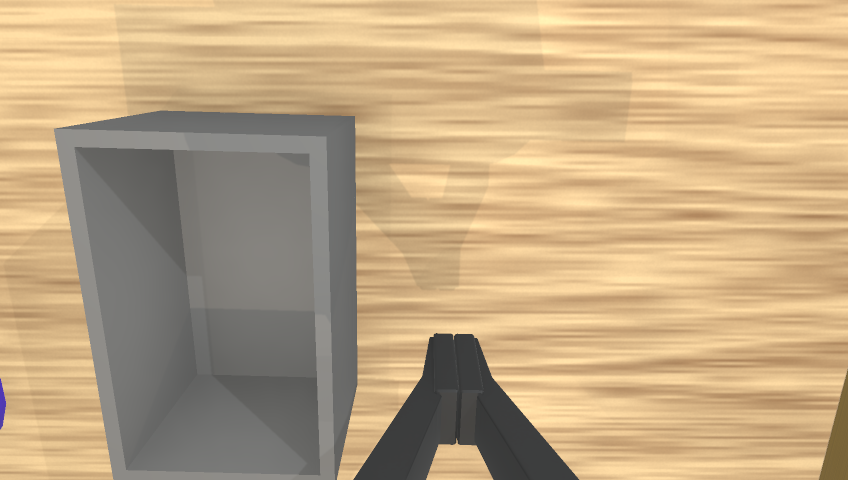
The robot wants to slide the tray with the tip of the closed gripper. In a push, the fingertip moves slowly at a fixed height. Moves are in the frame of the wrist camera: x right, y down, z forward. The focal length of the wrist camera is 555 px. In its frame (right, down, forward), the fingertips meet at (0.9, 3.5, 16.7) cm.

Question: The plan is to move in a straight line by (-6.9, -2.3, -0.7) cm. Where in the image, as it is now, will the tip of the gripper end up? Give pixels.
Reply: (216, 283)

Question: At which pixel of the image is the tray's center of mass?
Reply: (247, 281)

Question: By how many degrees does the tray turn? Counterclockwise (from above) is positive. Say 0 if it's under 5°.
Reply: 0
